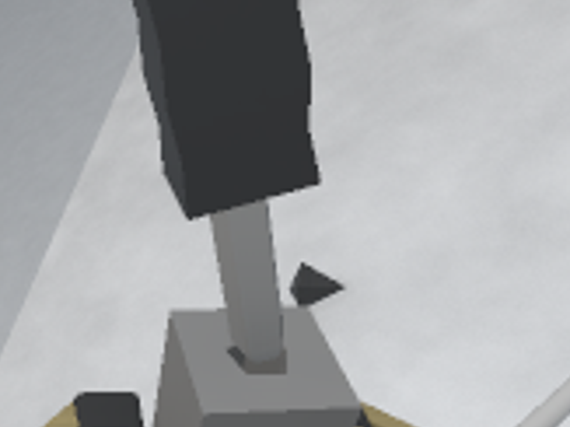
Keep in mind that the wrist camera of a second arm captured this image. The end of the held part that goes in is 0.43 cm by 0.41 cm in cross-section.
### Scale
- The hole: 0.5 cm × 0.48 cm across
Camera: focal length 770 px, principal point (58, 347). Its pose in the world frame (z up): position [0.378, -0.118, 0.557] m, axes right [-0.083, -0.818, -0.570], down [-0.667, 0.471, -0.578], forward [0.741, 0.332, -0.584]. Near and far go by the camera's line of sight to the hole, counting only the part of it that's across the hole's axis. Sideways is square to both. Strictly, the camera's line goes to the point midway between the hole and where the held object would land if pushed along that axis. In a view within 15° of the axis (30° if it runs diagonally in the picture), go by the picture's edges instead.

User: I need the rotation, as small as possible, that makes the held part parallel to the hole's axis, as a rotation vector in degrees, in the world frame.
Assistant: [16, -6, -5]
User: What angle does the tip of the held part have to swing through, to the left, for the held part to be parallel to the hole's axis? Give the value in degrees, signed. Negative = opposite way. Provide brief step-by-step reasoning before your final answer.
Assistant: Tip at (261, 351)
20 mm back along its center line: (225, 109)
If it were straight, that would be at (324, 111)
The difference has a component of 97.0 px to the left
At about 15.84 px/mm, that's 97.0 / 15.84 = 6.1 mm
Its rear end leans asin(6.1 / 20) = 18° that way, so its tip points to the right
Final answer: 18
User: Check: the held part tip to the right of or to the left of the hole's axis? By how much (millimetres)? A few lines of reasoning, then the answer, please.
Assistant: Tip at (261, 351), hole at (259, 355)
Gap along the axis ≈ 0.6 mm
Pushed straight in, it lands at (260, 357)
Its miss has a component of 1.1 px to the right
Scale that way ≈ 12.84 px/mm
Offset = 1.1 / 12.84 = 0.1 mm
Final answer: Right, 0.1 mm
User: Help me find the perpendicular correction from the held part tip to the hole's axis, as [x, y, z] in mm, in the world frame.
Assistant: [0.2, 0.0, 0.0]
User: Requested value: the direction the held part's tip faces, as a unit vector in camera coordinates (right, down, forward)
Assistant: [0.26, 0.80, 0.54]
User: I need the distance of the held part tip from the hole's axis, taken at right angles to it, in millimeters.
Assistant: 0.2 mm
